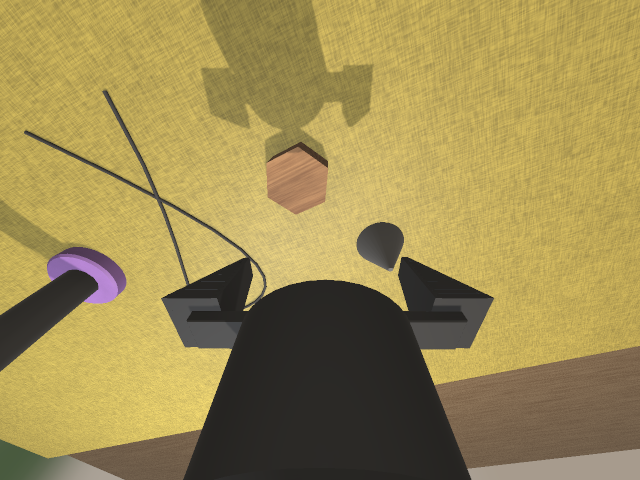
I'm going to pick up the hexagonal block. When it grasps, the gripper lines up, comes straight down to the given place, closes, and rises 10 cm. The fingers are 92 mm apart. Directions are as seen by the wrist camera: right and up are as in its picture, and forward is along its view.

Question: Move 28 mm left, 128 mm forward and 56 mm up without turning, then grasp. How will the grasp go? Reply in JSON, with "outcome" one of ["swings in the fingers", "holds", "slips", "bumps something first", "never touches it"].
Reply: {"outcome": "slips"}

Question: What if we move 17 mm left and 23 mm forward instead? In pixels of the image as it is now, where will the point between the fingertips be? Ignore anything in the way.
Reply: (301, 263)

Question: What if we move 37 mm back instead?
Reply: (326, 275)

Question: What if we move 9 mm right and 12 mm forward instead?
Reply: (337, 264)
